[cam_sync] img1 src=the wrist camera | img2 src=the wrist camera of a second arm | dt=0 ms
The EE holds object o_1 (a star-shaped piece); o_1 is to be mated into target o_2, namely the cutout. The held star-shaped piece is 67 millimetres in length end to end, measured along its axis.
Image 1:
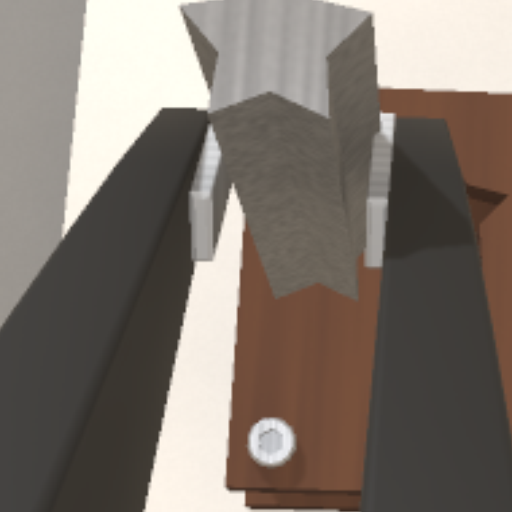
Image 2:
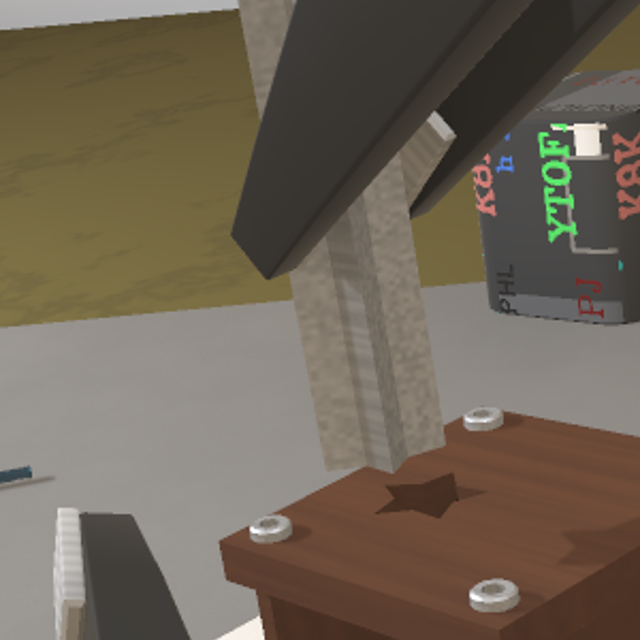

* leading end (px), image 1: (320, 245)
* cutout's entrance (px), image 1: (444, 212)
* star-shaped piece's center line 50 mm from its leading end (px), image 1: (289, 107)
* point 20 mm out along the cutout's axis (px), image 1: (448, 170)
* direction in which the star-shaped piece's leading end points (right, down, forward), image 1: [-0.04, 0.31, 0.95]
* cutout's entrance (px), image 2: (427, 496)
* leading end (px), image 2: (382, 452)
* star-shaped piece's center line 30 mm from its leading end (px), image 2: (345, 236)
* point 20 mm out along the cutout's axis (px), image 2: (409, 366)
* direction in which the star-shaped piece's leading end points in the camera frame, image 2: [0.23, 0.90, 0.37]
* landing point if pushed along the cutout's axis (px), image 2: (396, 548)
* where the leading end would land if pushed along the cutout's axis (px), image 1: (325, 270)
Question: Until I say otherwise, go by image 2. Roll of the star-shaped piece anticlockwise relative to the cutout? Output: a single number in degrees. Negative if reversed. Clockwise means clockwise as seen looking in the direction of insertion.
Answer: 0
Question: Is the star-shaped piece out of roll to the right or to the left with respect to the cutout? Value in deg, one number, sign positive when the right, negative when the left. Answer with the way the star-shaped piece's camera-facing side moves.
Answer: 0
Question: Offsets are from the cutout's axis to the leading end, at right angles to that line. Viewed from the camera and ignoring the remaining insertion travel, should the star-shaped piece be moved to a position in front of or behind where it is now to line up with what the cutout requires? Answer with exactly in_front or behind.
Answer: behind
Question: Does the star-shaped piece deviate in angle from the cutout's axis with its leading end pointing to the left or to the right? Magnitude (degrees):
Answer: right, 1°
